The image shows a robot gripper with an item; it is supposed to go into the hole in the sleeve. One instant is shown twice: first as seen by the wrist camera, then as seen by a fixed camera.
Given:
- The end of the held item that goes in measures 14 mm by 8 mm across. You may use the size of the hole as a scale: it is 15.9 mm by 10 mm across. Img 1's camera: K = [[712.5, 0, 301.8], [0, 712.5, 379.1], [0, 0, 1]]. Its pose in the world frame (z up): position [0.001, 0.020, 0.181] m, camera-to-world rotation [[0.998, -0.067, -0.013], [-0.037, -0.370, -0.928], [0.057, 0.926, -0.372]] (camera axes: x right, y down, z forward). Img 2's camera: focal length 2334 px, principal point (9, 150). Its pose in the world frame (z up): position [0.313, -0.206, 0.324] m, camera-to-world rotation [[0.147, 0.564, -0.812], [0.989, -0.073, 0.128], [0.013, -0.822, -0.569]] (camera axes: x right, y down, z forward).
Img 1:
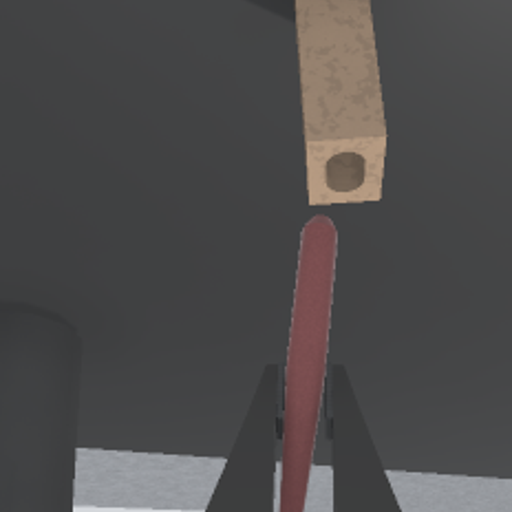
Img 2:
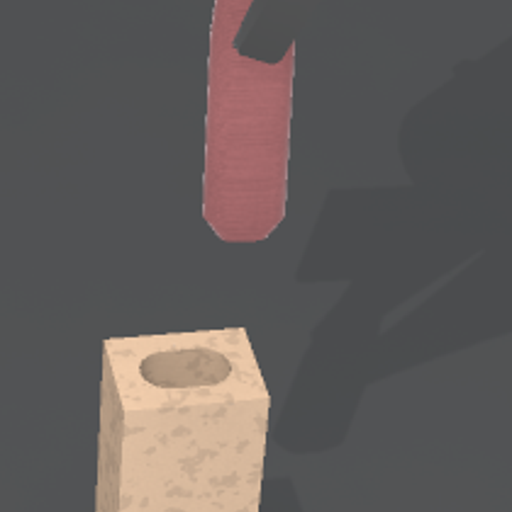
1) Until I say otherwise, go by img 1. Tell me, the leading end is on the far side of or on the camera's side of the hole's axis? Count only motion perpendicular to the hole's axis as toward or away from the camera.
Camera's side
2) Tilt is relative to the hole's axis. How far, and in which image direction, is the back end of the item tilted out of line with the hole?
9° to the left
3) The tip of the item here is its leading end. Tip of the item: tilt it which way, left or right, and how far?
9° to the left
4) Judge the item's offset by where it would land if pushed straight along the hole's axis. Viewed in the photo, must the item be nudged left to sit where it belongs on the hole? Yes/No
No
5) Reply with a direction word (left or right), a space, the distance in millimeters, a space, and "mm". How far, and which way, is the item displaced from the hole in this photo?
left 7 mm
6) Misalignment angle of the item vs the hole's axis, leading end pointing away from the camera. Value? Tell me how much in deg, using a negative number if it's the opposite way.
+1
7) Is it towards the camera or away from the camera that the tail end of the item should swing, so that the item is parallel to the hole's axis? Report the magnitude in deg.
1 degree away
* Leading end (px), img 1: (321, 226)
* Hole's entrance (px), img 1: (345, 172)
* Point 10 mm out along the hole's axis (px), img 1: (348, 206)
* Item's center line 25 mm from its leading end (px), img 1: (310, 324)
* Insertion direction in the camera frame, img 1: [-0.06, -0.93, 0.37]
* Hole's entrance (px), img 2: (185, 368)
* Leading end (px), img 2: (242, 234)
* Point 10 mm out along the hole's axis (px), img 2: (188, 323)
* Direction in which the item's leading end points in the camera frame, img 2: [0.00, 0.90, 0.44]
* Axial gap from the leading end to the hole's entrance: 22 mm
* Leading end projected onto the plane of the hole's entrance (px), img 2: (233, 335)
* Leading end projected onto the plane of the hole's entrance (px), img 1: (314, 147)
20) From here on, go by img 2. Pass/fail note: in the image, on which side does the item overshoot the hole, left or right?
Right
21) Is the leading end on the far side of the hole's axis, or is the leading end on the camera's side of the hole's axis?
Far side
